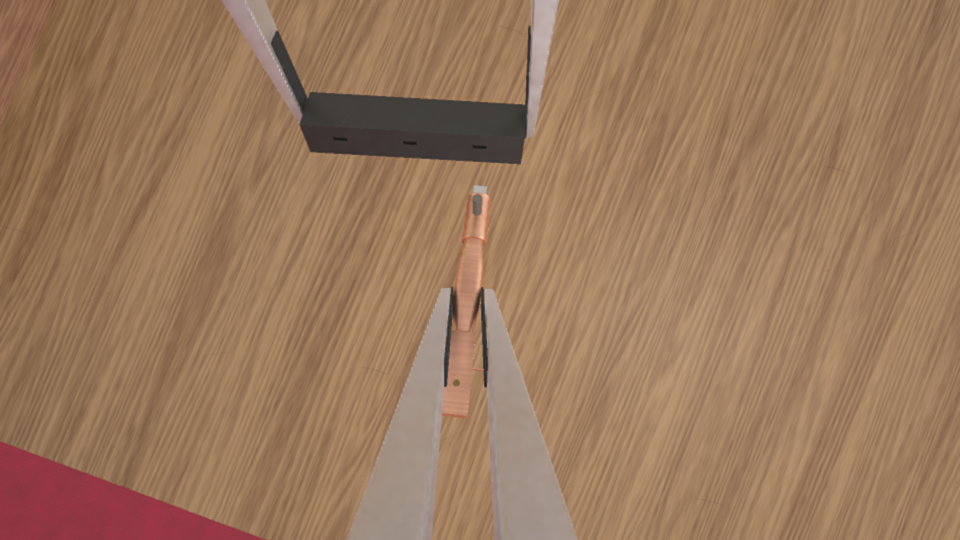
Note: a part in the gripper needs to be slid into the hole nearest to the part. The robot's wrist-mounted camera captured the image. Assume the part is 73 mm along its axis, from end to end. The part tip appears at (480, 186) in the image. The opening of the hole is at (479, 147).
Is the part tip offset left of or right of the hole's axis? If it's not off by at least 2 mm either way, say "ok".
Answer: ok

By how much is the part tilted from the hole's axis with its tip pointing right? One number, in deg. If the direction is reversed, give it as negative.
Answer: +3

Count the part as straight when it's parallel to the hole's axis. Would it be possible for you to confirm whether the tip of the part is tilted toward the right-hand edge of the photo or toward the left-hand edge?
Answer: It is tilted toward the right-hand edge.

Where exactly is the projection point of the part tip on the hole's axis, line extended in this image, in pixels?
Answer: (477, 185)

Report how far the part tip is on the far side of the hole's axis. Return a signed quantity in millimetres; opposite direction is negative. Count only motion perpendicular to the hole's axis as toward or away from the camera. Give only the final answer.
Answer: +0.3

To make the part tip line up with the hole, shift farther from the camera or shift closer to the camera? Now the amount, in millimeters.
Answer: 0.3 mm closer

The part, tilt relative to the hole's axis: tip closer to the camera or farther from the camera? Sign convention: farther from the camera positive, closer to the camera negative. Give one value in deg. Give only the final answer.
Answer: -2

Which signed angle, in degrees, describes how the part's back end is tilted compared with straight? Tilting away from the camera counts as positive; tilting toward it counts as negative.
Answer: +2°

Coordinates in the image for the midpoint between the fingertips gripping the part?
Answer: (467, 296)

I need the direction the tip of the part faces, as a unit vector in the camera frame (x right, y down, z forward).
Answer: [0.10, -0.88, 0.46]

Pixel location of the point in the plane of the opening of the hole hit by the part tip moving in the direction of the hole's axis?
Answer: (482, 148)

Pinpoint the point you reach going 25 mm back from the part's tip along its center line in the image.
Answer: (472, 253)

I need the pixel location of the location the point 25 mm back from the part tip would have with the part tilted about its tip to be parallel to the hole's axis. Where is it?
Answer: (476, 251)

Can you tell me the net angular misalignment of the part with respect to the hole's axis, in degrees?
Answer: 4
